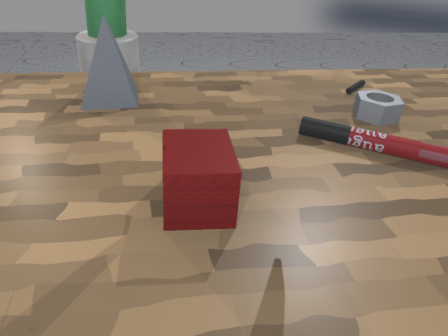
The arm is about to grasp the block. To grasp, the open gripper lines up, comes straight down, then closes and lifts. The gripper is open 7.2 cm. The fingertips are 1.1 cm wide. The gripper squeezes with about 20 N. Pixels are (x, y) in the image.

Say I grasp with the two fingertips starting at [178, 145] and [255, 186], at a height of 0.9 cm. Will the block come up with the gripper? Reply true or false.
false
